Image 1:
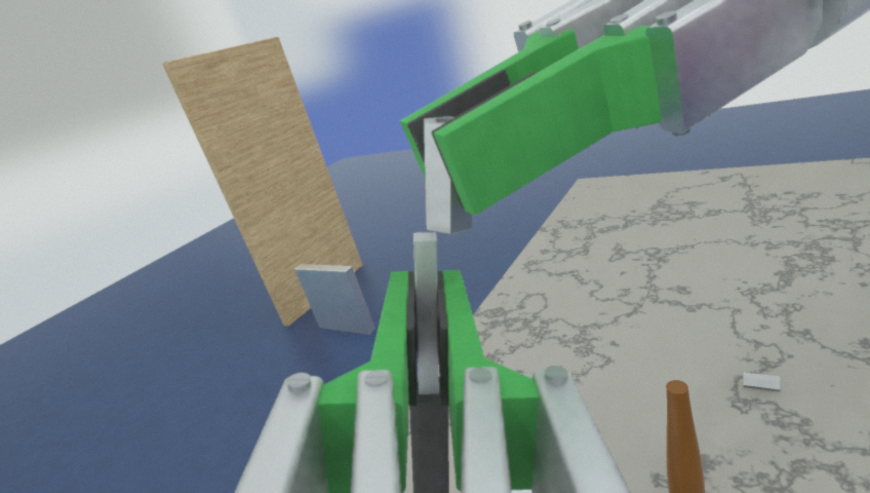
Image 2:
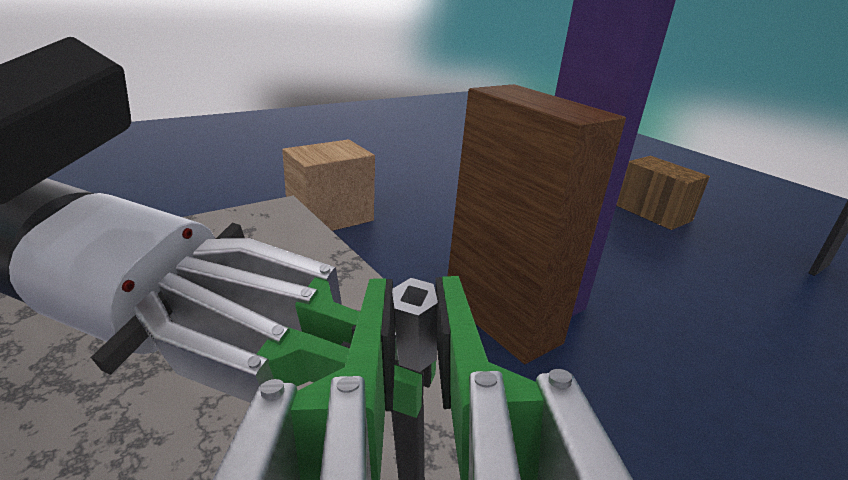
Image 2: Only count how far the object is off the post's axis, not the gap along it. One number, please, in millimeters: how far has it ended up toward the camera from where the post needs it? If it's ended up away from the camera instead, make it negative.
+9.8 mm
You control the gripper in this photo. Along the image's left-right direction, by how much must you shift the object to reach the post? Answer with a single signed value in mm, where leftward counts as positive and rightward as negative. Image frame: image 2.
+4.4 mm
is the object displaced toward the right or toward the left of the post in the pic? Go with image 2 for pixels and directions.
toward the right
